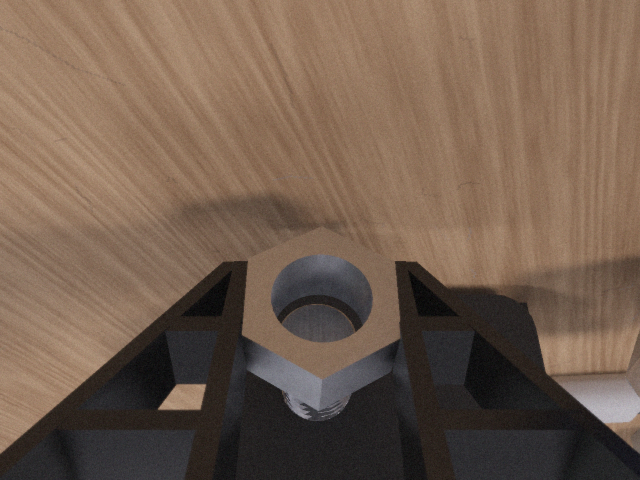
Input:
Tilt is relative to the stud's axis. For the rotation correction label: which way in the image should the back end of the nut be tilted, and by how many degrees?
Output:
Left, 2°

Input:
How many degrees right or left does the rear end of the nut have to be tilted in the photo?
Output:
2° left.

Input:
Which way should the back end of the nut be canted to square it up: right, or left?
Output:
It should be canted left.

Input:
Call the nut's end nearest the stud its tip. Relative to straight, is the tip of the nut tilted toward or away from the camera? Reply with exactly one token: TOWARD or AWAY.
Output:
TOWARD

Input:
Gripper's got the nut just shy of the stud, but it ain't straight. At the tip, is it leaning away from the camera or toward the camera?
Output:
Toward

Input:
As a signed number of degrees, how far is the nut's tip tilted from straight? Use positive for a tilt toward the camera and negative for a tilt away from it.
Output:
+2°

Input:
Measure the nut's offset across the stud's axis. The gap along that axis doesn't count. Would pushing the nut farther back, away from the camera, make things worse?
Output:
No
